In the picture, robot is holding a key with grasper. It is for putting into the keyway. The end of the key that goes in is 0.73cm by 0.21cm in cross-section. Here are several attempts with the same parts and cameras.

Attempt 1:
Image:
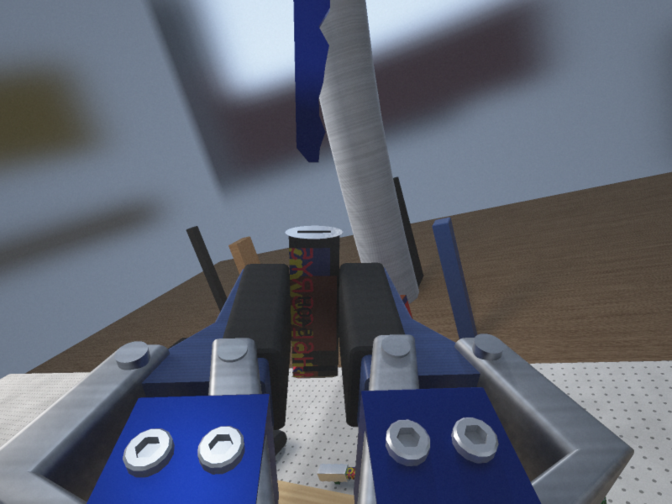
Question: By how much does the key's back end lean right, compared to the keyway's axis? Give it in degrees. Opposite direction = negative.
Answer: 0
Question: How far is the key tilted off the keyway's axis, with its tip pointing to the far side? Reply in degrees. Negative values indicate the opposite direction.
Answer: 0
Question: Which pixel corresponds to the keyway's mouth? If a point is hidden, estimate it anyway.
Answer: x=314, y=231
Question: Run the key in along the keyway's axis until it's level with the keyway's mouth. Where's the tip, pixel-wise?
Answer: x=314, y=231

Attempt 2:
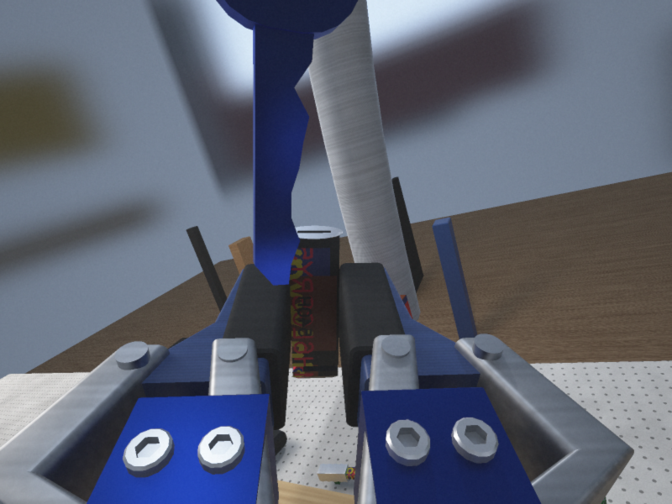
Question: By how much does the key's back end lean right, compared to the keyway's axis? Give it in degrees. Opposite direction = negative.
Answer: 3
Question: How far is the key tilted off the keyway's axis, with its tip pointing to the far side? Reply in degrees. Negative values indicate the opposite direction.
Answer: -2
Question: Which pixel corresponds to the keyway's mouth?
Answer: x=314, y=231
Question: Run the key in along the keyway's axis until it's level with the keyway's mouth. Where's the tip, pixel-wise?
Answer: x=279, y=284

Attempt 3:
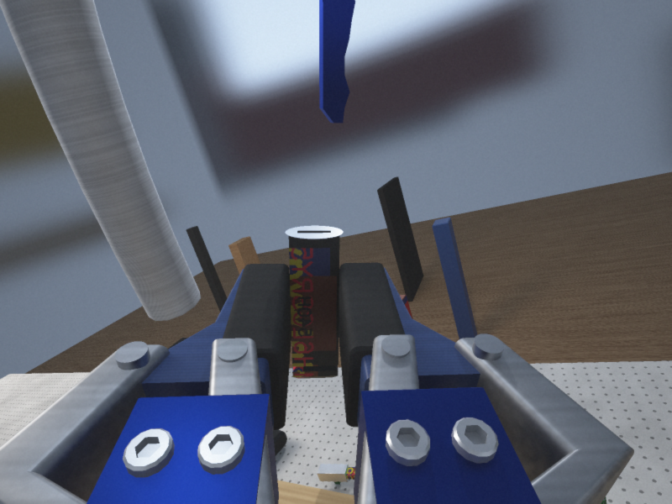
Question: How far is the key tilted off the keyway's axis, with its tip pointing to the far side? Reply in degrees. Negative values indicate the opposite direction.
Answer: 7
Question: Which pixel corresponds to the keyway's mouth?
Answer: x=314, y=231
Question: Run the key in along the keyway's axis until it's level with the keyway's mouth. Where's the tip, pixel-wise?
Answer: x=335, y=228
